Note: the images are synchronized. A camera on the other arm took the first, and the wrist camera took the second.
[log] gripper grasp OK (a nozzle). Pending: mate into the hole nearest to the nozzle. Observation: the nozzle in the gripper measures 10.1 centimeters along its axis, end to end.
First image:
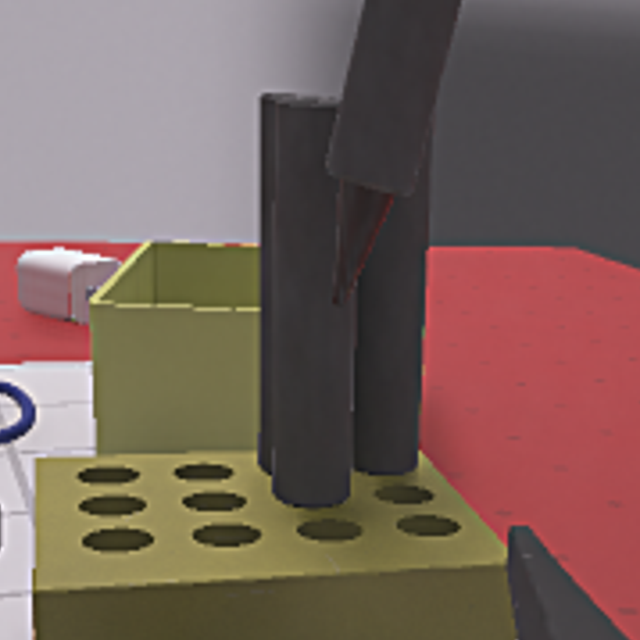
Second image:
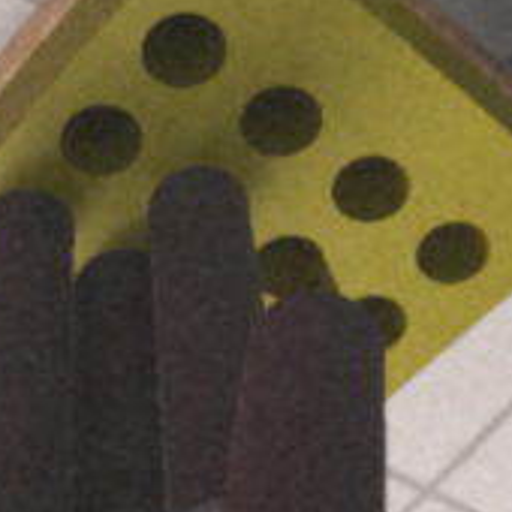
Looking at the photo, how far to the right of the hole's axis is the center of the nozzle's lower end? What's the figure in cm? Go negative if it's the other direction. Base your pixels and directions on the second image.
0.11

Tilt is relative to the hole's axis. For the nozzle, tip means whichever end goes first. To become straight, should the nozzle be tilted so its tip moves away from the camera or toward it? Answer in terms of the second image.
It should be tilted so its tip moves toward the camera.

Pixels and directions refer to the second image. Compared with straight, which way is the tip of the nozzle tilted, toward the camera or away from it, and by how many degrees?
Away from the camera, 10°

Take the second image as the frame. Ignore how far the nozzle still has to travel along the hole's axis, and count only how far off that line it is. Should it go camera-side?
No.

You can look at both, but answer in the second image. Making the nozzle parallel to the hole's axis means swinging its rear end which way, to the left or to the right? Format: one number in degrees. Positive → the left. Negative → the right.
-7
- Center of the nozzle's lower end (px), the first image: (338, 305)
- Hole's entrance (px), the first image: (330, 530)
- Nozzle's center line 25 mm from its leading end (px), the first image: (372, 168)
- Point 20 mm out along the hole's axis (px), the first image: (332, 431)
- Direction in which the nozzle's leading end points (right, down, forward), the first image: [-0.27, 0.92, 0.27]
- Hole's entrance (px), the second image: (281, 121)
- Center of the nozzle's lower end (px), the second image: (321, 268)
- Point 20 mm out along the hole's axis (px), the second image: (295, 184)
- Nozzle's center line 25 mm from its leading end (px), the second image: (315, 360)
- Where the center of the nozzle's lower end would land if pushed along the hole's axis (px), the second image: (287, 114)
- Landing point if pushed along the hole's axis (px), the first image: (333, 532)
